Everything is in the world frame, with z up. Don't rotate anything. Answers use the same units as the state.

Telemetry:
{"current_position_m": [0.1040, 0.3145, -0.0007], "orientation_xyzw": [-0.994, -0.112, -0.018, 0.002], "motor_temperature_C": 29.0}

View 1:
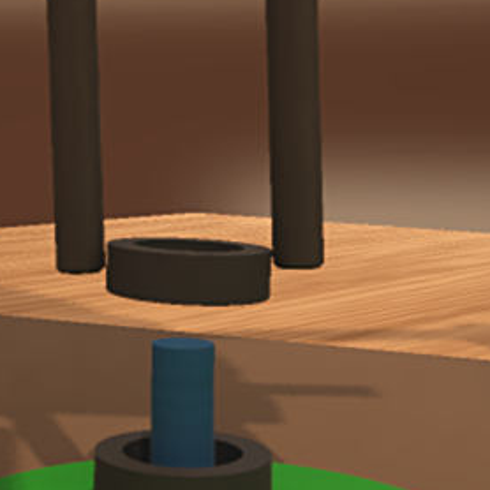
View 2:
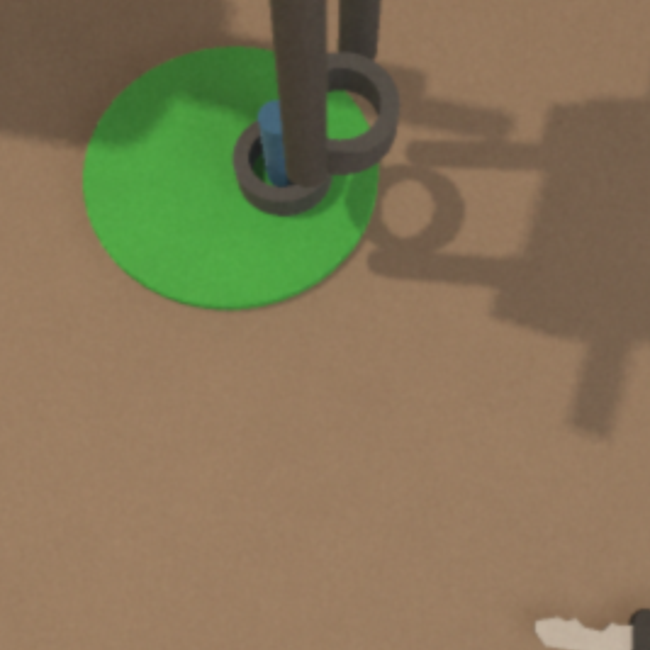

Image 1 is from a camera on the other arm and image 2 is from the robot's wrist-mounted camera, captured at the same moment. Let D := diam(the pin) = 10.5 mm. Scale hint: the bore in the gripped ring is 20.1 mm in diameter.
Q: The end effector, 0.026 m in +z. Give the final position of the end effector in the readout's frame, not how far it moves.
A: [0.1040, 0.3145, 0.0253]

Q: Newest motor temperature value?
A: 29.0 C
